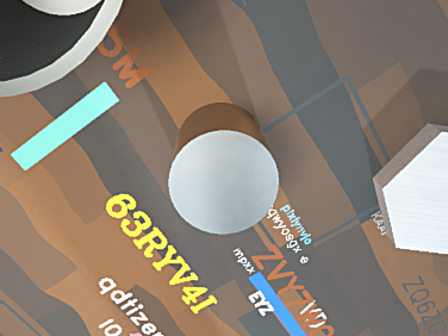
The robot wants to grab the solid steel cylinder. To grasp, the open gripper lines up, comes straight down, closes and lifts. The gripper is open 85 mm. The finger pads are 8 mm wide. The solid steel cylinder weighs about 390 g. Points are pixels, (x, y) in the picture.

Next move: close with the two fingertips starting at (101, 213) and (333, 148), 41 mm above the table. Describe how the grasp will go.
It's held firmly, and lifts cleanly.
